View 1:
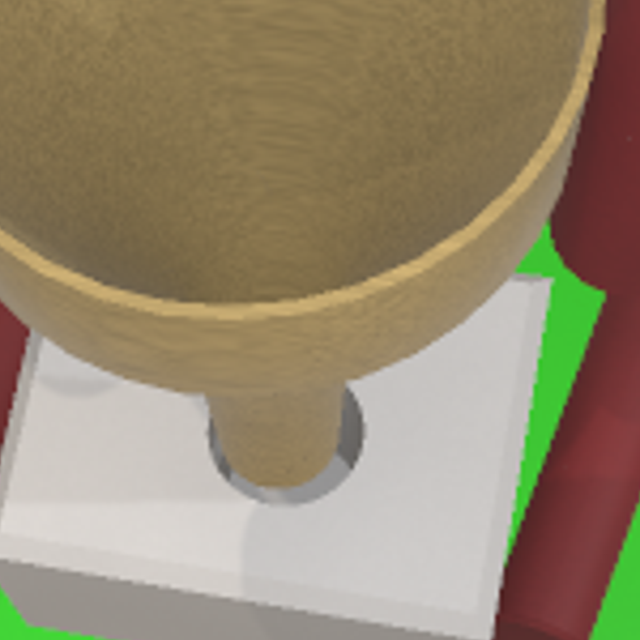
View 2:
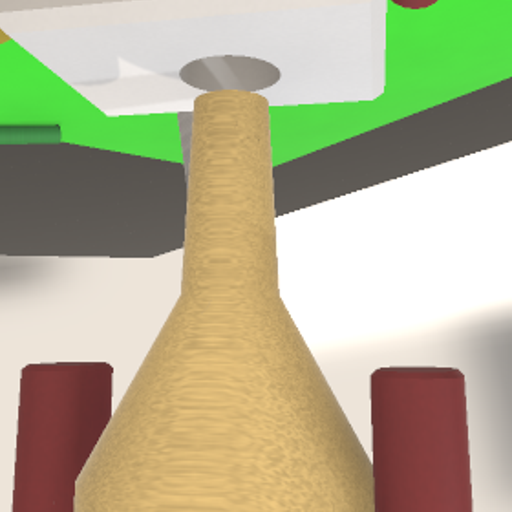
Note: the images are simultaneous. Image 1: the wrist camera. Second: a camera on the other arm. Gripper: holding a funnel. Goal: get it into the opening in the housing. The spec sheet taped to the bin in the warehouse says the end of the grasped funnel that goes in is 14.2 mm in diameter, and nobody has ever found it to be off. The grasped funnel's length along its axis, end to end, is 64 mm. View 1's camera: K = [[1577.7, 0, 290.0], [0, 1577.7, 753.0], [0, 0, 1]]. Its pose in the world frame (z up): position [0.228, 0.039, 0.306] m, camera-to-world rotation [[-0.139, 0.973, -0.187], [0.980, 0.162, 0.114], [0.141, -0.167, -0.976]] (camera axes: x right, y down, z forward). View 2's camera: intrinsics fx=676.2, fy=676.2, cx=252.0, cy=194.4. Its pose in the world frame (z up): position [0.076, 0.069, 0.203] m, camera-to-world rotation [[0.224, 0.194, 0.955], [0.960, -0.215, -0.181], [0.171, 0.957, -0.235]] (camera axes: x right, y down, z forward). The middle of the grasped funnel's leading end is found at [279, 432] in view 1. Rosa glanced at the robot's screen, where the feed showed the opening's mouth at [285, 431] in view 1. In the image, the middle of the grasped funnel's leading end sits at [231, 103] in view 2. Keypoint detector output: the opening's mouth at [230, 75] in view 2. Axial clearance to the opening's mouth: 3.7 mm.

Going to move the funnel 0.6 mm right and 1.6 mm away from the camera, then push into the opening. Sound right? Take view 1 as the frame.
Yes. It's already straight, so go ahead.
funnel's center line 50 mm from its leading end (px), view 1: [250, 122]
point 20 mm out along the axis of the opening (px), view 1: [278, 338]
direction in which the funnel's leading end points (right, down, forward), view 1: [0.03, 0.20, 0.98]
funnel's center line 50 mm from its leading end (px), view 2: [229, 448]
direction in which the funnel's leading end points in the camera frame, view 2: [0.00, -0.98, 0.20]
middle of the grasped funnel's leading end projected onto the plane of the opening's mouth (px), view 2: [231, 79]
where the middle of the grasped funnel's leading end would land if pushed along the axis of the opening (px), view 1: [280, 447]

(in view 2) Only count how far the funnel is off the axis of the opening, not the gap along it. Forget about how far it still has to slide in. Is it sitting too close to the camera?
No

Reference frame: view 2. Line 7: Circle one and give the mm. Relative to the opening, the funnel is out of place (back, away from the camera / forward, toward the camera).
Back, away from the camera, 1.7 mm
